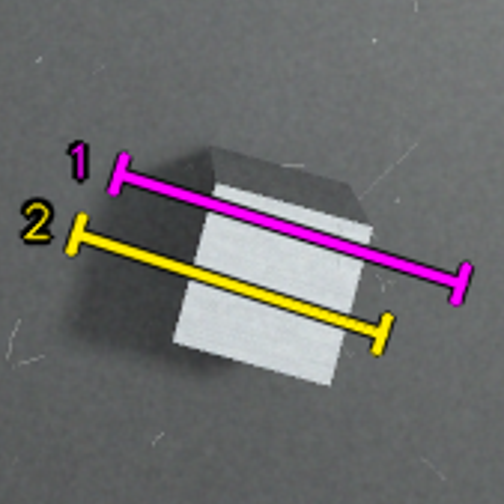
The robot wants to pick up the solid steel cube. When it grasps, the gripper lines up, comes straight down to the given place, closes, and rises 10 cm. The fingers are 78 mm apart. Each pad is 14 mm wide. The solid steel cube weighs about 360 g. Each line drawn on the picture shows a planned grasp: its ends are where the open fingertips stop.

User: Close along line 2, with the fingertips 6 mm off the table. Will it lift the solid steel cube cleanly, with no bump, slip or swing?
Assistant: Yes.
